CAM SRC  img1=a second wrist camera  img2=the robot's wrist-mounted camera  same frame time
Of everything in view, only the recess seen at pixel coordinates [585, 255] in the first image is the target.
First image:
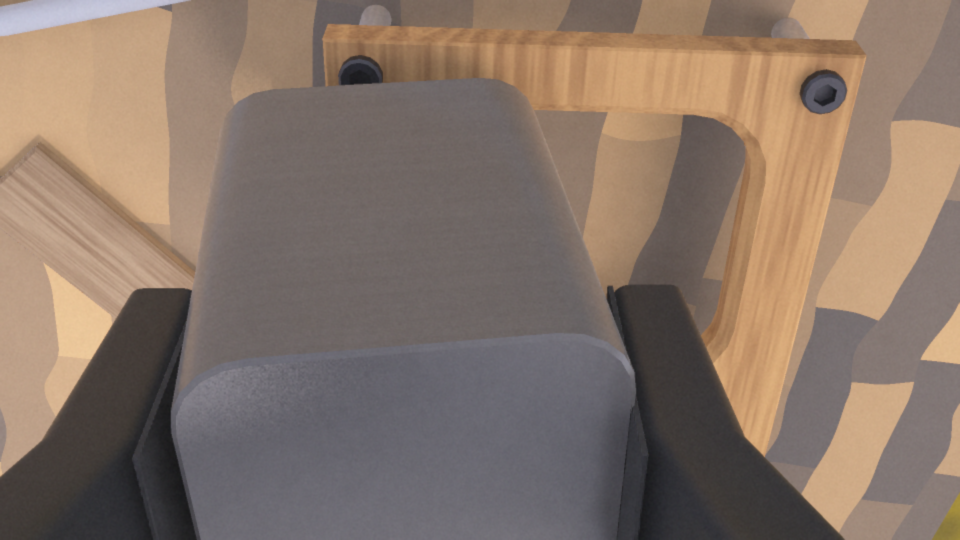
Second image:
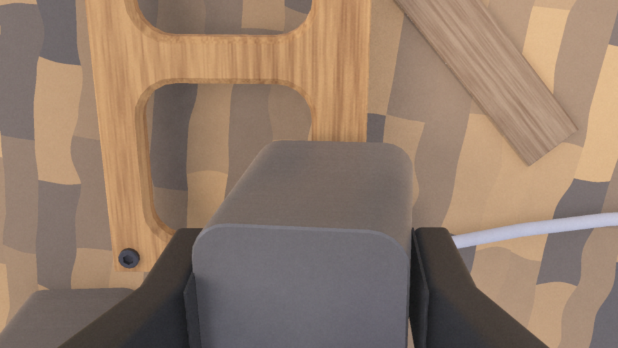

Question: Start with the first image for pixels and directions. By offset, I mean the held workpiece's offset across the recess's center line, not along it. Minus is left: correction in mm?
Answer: 32 mm

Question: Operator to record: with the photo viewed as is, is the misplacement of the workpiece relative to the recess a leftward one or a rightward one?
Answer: Leftward

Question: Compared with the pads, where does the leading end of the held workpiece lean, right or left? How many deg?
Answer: left, 7 degrees

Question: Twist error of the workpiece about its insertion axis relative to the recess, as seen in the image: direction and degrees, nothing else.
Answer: counterclockwise 2°

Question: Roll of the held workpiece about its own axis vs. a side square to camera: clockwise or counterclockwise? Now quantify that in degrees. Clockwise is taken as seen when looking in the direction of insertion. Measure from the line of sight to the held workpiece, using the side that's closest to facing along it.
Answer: clockwise, 2 degrees

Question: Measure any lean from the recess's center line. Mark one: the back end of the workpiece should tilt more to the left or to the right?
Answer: left

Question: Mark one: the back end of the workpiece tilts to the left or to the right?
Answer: right

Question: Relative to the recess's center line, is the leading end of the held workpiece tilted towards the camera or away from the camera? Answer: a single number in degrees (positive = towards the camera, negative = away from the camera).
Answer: 0

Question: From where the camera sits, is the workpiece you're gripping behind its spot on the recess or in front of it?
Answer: In front

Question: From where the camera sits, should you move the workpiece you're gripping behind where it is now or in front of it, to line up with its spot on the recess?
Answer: Behind
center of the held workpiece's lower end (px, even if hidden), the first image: [386, 220]
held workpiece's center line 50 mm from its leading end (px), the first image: [408, 453]
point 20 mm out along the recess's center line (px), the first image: [594, 329]
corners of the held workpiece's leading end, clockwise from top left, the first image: [215, 94], [534, 76], [526, 323], [256, 345]
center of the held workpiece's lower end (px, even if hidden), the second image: [333, 214]
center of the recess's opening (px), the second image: [228, 167]
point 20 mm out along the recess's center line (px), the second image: [218, 191]
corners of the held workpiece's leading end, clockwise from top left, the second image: [256, 140], [412, 144], [408, 285], [263, 277]
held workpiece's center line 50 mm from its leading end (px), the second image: [306, 302]
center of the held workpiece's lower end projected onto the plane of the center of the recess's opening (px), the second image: [333, 202]
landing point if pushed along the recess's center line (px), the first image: [391, 190]

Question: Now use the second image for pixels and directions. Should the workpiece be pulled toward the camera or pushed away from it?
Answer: pulled
